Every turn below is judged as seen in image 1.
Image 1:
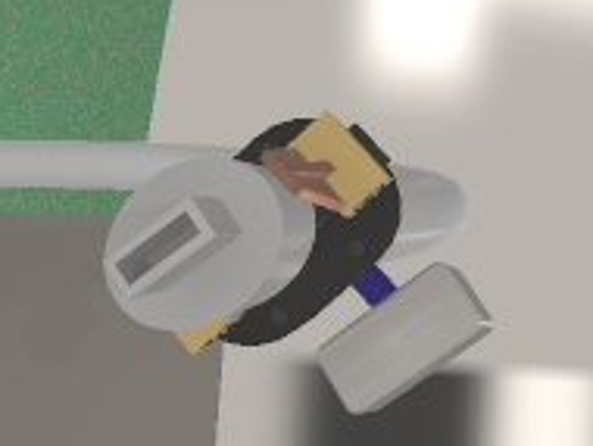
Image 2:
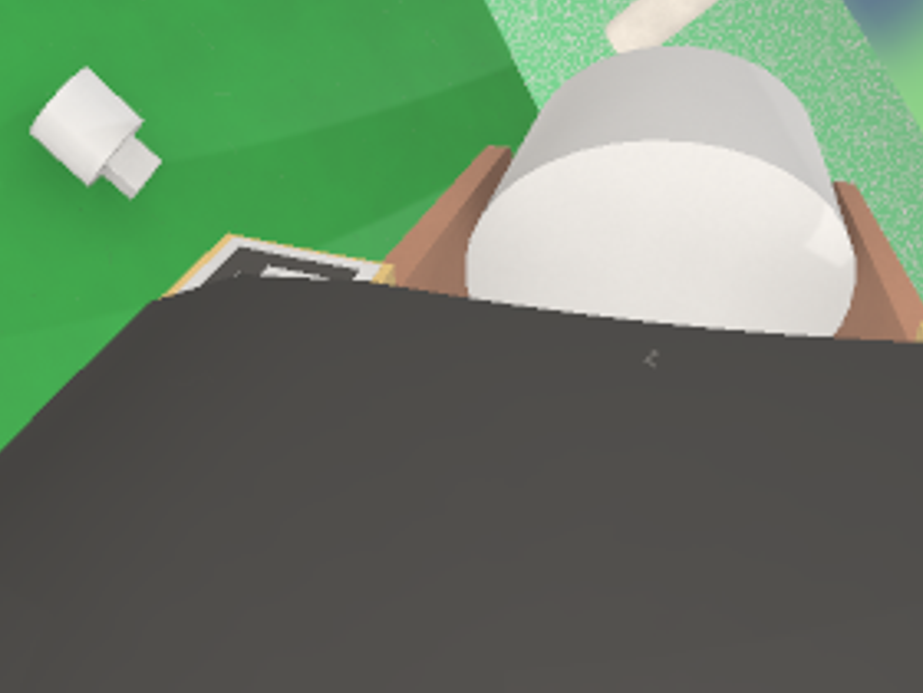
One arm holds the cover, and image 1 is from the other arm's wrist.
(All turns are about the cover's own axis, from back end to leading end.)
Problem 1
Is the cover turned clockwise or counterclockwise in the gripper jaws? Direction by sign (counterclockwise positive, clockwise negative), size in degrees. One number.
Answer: -8

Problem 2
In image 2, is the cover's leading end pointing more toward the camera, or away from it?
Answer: away
